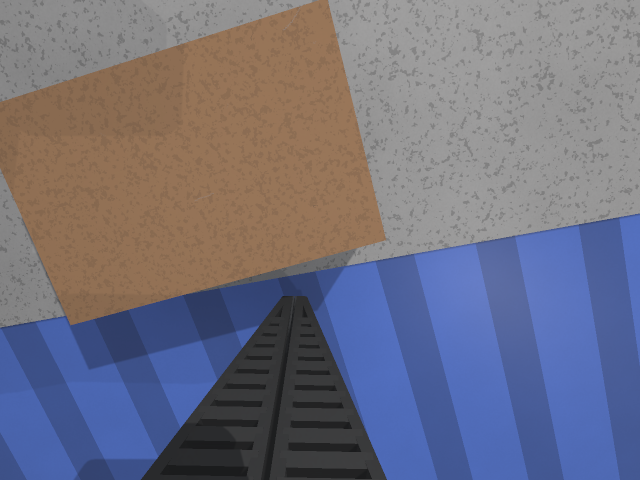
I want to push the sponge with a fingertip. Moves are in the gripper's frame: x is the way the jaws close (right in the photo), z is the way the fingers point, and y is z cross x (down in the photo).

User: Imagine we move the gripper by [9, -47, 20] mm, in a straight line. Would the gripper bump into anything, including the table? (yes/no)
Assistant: yes

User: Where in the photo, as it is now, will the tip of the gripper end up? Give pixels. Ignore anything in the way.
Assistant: [318, 179]

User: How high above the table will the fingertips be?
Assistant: 11 mm

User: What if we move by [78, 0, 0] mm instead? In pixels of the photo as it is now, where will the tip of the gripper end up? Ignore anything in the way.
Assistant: [492, 314]

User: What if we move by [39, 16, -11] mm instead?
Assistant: [393, 363]
